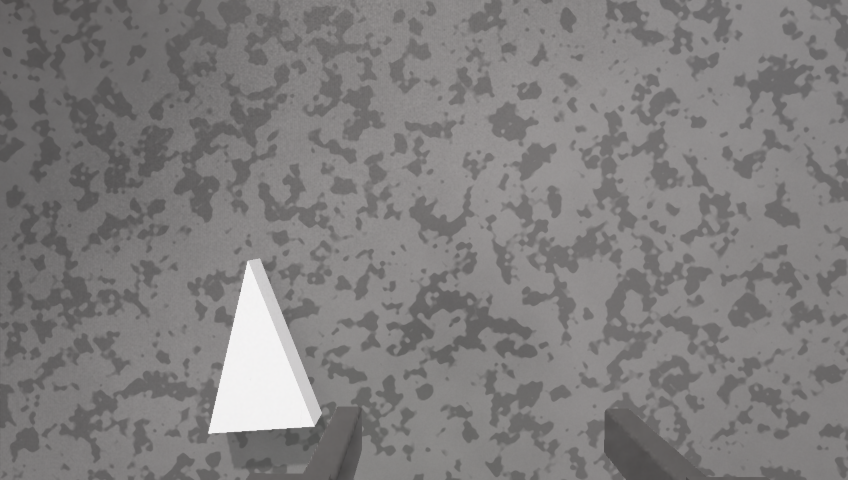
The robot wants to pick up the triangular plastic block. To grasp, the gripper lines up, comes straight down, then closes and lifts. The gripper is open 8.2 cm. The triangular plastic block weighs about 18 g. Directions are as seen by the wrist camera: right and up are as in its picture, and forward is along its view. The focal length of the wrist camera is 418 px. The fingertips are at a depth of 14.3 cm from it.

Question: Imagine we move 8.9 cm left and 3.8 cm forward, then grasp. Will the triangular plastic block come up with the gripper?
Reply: Yes.

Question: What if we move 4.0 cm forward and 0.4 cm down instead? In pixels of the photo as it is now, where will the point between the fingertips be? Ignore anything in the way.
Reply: (469, 396)

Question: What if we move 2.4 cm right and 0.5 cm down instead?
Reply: (551, 442)

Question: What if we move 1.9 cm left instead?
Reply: (427, 428)
